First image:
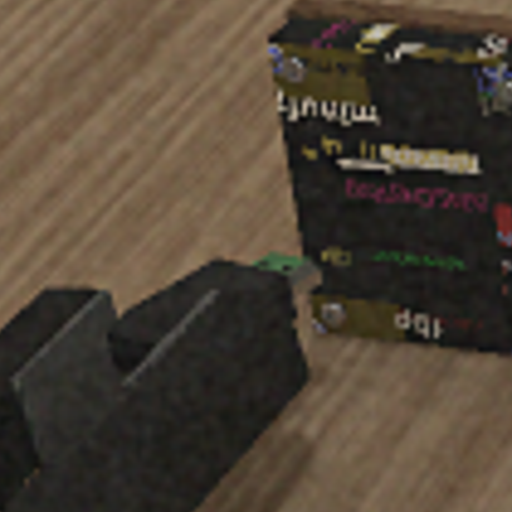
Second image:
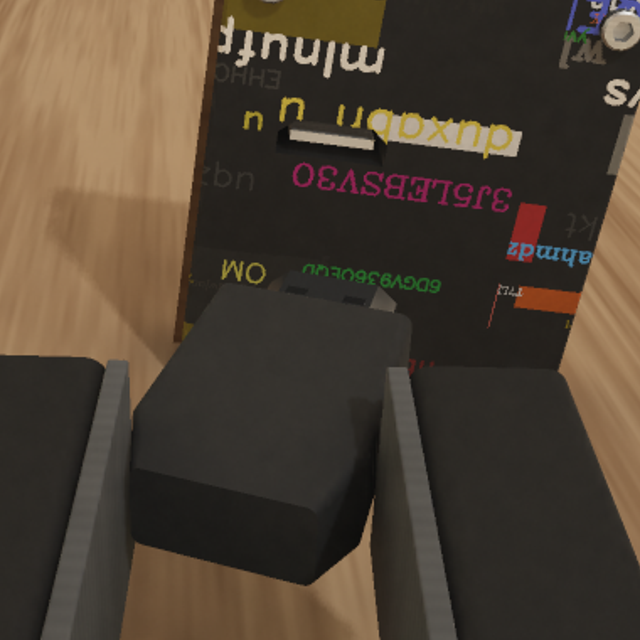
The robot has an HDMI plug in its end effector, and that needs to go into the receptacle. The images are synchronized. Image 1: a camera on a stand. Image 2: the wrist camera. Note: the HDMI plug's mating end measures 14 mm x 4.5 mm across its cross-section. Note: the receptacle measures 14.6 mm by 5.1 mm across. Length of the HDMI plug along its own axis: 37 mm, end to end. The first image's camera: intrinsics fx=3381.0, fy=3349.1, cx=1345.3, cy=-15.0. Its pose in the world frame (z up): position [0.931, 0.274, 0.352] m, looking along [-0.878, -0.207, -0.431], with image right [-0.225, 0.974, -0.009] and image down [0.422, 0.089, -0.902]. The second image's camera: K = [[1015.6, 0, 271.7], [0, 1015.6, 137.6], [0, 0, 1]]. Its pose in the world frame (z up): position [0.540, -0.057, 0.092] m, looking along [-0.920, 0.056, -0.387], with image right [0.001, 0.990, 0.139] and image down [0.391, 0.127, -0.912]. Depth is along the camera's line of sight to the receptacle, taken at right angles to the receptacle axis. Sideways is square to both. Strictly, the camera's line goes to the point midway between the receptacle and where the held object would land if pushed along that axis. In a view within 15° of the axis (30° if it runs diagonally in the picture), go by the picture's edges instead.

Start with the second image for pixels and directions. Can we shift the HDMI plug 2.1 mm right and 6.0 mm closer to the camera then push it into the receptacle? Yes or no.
No. Tilt the HDMI plug's rear end 16.3° right and 4.5° farther from the camera, pivoting on its tip. Roll it 6.4° clockwise, as seen from its rear end. Then make that move, and slide it straight in.
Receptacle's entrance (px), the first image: x=363, y=167
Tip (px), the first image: x=294, y=265
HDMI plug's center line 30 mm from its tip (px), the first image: x=170, y=339
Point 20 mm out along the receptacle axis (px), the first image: x=311, y=216
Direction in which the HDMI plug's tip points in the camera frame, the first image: [0.50, -0.38, 0.78]
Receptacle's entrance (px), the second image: x=332, y=142
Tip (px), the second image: x=333, y=294
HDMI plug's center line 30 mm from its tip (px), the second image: x=249, y=467
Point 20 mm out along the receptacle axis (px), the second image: x=342, y=211
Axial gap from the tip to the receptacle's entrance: 27.6 mm
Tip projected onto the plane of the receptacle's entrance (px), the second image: x=321, y=185
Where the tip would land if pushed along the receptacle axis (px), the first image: x=365, y=195

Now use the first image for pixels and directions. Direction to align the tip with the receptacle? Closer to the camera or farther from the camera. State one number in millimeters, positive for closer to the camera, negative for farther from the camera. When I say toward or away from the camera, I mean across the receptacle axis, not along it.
4.8
